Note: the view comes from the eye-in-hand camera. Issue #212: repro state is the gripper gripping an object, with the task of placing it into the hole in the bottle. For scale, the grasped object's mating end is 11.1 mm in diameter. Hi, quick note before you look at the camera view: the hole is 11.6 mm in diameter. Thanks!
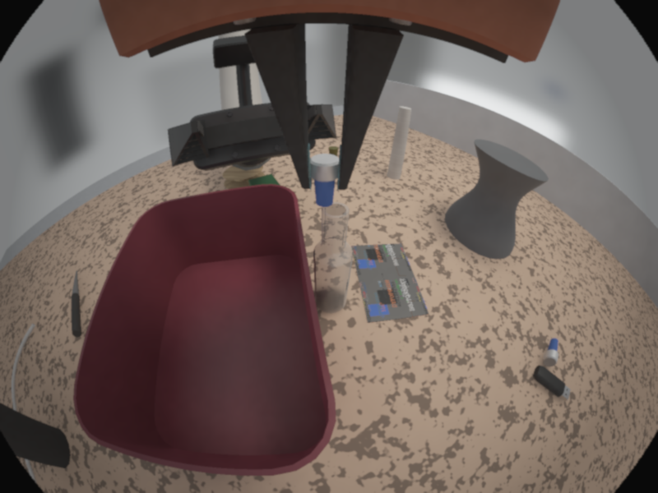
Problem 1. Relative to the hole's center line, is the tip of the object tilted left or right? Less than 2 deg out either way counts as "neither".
neither
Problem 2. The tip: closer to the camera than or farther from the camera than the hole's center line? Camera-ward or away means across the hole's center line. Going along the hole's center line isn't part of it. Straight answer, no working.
farther
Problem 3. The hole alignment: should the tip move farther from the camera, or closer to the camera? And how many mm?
5 mm closer
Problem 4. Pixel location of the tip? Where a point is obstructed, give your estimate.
(324, 202)
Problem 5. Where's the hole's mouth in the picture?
(335, 209)
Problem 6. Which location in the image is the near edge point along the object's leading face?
(324, 207)
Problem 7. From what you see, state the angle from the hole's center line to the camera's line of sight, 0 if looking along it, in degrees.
55
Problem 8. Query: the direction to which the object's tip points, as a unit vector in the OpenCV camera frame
[-0.02, 0.72, 0.69]
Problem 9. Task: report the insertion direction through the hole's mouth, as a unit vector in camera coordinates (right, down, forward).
[-0.02, 0.71, 0.70]
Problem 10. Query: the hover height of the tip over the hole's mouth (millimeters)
1
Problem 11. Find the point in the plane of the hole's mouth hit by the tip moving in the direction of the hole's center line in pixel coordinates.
(324, 204)
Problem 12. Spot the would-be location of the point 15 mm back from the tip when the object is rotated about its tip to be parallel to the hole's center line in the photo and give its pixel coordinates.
(324, 178)
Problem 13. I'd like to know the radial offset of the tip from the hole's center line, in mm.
8
